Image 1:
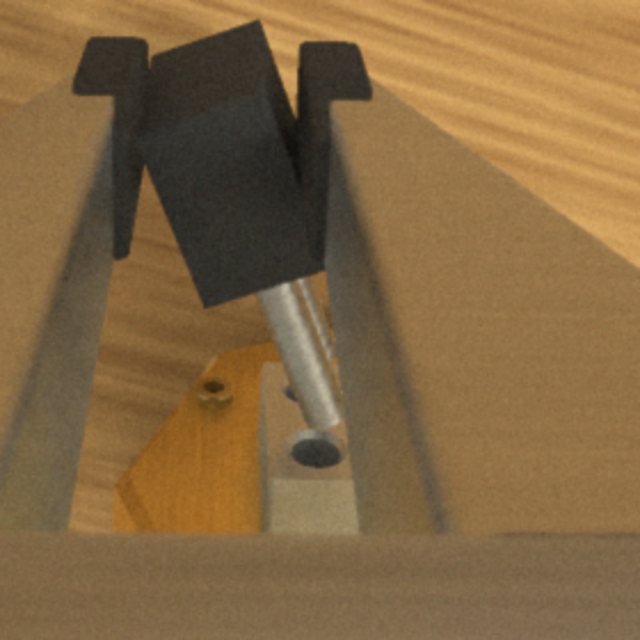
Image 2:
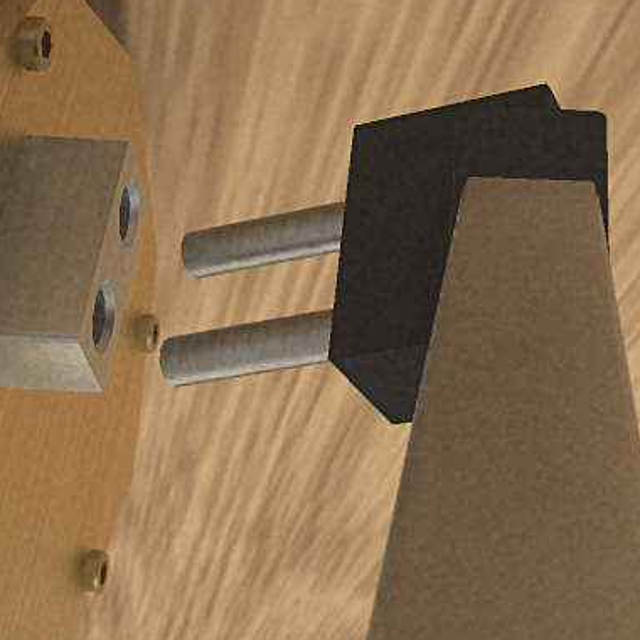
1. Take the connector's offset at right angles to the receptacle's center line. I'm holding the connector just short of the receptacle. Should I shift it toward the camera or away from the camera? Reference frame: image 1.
I should shift it away from the camera.
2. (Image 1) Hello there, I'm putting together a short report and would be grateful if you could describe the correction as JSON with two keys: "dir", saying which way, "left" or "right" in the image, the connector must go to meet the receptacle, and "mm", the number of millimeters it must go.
{"dir": "left", "mm": 1}
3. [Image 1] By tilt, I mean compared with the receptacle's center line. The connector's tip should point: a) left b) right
a
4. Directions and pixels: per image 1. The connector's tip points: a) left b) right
b
